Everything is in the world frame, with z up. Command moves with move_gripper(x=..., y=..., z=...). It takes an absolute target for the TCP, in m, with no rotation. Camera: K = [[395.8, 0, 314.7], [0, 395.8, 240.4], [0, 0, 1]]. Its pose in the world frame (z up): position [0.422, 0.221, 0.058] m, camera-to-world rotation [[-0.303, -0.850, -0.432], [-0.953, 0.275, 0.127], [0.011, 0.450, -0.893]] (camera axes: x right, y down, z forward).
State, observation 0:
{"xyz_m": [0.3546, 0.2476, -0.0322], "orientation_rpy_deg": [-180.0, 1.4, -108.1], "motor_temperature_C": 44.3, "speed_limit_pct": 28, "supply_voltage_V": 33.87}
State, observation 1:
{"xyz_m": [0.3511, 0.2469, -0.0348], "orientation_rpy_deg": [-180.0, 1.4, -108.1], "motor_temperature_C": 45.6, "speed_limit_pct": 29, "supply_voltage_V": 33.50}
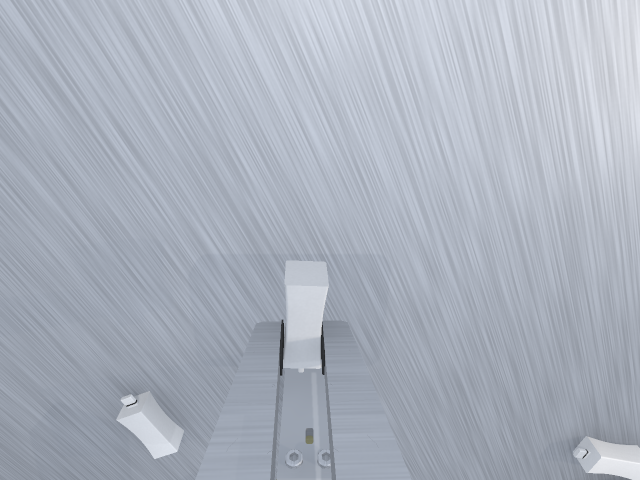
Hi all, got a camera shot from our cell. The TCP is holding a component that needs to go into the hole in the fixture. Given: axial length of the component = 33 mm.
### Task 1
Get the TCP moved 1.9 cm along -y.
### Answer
move_gripper(x=0.3511, y=0.2279, z=-0.0348)
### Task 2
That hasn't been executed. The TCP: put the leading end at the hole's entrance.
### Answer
move_gripper(x=0.3270, y=0.2520, z=-0.0297)
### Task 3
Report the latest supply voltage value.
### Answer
33.50 V
